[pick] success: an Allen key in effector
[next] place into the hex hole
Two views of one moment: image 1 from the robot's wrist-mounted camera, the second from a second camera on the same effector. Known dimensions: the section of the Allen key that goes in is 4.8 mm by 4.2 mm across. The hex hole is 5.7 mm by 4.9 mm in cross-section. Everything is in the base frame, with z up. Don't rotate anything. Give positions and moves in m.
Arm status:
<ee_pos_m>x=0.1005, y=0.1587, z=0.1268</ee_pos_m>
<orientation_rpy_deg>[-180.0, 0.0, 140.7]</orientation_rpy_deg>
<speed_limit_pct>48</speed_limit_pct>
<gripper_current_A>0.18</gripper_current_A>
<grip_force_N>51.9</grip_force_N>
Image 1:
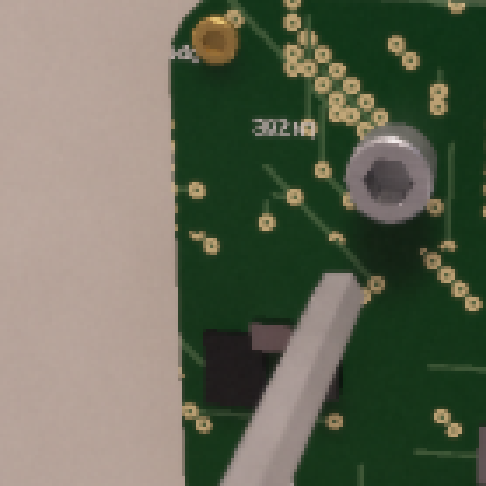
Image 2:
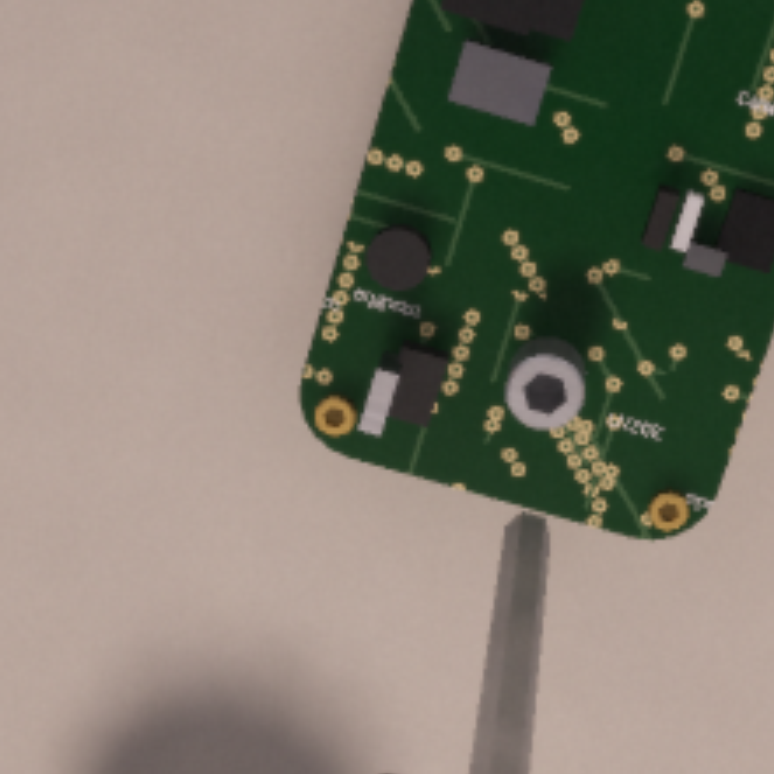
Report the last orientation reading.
[-180.0, 0.0, 140.7]
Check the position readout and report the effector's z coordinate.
0.1268
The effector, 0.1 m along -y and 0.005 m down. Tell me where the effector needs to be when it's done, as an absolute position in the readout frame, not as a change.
x=0.1005, y=0.0587, z=0.1218
